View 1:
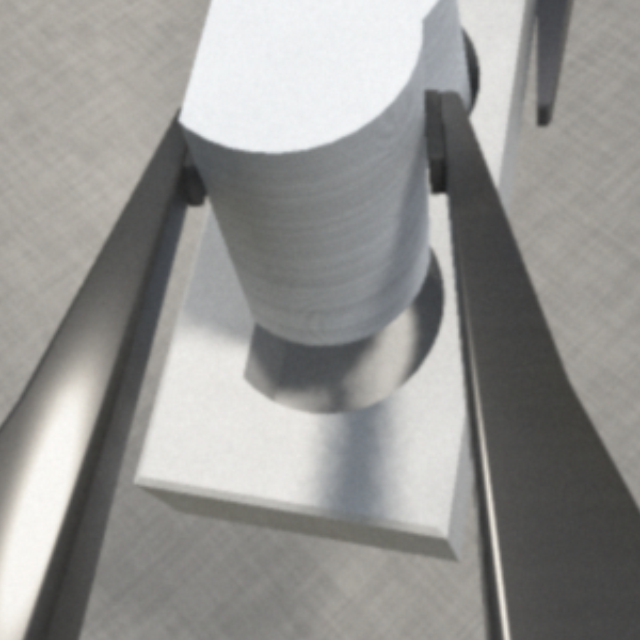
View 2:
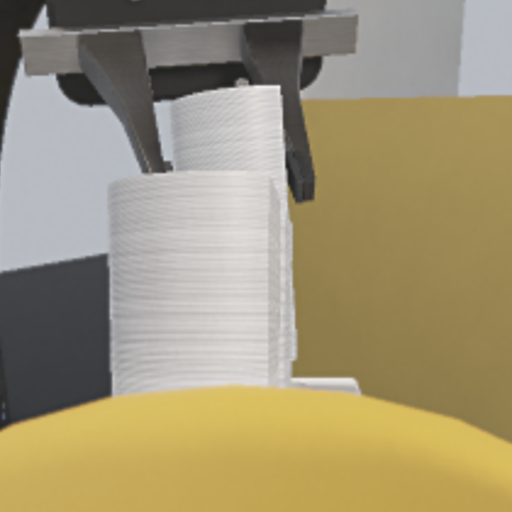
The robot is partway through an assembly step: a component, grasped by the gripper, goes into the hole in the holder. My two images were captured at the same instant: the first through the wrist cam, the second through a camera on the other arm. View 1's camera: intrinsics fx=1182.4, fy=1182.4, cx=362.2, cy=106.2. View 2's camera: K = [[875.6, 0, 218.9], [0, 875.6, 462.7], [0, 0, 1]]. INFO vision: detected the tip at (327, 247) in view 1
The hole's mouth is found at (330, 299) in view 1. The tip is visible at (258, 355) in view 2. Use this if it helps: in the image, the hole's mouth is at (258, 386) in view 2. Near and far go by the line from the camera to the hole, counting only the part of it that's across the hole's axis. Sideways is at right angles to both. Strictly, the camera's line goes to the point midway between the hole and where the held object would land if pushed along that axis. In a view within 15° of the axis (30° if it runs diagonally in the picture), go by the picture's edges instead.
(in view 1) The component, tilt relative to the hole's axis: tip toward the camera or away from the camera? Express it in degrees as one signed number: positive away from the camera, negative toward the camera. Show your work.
If it were straight, the component would be seen about 24° from end-on
It's seen about 26° from end-on
Its rear end leans 26 - 24 = 2° away from the camera, so its tip points toward the camera
So: -2
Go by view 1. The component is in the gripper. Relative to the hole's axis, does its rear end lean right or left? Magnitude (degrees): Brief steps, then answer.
Tip at (327, 247)
50 mm back along its center line: (290, 72)
If it were straight, that would be at (256, 98)
The difference has a component of 41.9 px right
At about 8.13 px/mm, that's 41.9 / 8.13 = 5.2 mm
Its rear end leans asin(5.2 / 50) = 6° that way, so its tip points left
So: 6° right
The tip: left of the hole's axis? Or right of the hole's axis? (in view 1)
Right
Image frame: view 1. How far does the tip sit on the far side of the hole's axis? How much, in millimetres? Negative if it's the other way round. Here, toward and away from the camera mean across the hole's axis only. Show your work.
View 1: tip at (327, 247), hole at (330, 299)
View 2: tip at (258, 355), hole at (258, 386)
Let g be the gap along the axis, d the offset away from view 1's camera, and s the offset to the right in view 1
s ≈ 3.2 mm
In view 1 it looks 7.4 mm out along the axis: 0.37 g + 0.93 d - 0.02 s = 7.4
In view 2 it looks 7.4 mm out along the axis: 1.0 g - 0.06 d - 0.04 s = 7.4
Solving: g = 7.8 mm, d = 4.9 mm
So: +4.9
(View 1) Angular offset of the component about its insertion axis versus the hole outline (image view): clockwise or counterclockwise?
counterclockwise
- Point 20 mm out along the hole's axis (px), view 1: (307, 255)
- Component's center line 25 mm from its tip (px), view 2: (250, 250)
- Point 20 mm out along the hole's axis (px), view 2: (259, 305)
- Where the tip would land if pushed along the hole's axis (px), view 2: (258, 388)
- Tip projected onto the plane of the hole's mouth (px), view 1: (335, 265)
